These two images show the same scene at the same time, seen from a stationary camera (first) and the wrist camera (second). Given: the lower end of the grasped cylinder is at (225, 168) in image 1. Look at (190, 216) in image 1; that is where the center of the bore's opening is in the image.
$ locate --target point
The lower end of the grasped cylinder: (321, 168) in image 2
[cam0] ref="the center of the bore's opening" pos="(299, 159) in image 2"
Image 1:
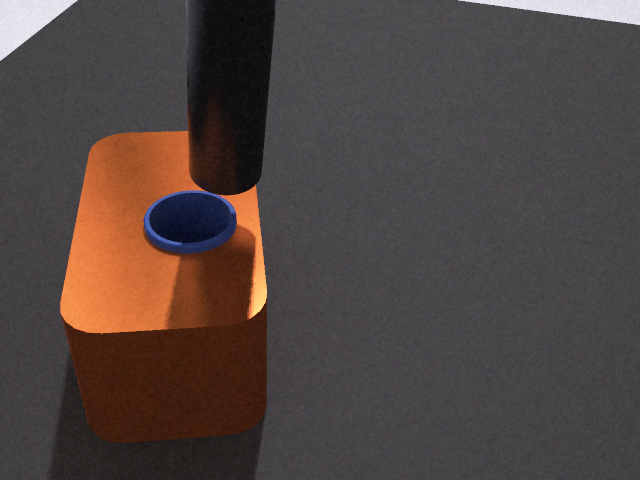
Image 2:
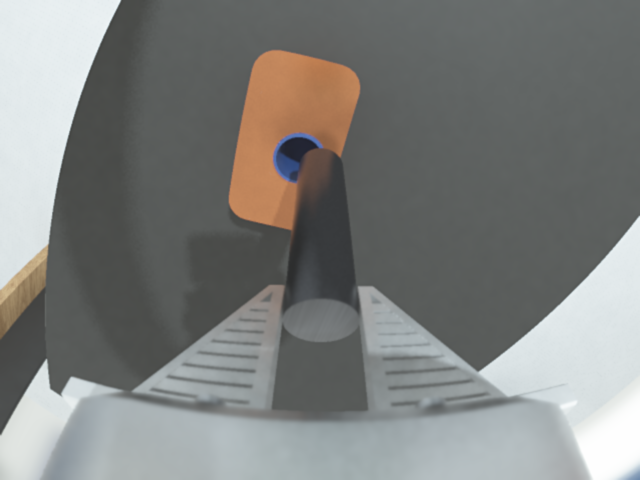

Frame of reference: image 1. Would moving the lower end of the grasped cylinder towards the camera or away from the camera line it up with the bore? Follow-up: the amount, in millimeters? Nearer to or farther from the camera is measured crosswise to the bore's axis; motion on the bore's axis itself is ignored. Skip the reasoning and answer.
2.7 mm towards

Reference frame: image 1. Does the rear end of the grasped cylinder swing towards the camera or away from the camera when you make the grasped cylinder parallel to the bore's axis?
Away

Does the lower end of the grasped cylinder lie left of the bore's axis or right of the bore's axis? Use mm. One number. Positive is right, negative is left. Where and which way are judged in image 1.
11.4
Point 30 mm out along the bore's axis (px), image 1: (183, 132)
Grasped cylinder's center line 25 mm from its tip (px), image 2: (321, 196)
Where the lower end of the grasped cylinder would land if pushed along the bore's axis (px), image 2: (321, 159)
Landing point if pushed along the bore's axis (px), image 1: (227, 209)
